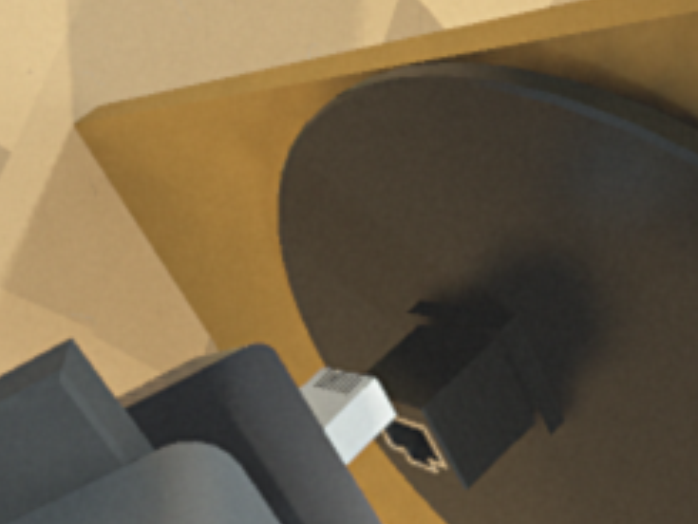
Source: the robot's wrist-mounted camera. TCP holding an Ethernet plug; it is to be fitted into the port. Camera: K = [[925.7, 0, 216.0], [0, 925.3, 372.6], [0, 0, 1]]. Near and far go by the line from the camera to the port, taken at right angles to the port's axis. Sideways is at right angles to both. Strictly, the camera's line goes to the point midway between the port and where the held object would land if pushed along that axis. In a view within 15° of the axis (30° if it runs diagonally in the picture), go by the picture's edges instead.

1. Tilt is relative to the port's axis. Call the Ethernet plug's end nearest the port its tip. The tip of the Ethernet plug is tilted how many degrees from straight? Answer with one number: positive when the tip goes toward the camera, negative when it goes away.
-4°

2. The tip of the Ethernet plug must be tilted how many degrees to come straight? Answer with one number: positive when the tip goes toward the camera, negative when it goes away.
+4°

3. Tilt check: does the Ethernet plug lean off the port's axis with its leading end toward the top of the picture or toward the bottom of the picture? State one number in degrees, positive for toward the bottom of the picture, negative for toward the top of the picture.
-2

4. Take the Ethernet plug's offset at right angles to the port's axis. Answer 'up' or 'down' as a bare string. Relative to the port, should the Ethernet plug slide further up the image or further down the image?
down

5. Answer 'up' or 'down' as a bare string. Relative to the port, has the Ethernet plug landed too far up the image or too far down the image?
up

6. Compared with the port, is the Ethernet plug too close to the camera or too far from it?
Too close

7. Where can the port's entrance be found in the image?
(407, 437)

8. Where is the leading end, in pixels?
(358, 389)

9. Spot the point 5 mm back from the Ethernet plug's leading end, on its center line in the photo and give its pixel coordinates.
(335, 412)

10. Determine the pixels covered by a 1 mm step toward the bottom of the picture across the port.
6.6

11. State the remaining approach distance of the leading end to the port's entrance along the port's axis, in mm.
5 mm

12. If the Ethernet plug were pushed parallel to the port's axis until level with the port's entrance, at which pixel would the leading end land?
(383, 367)
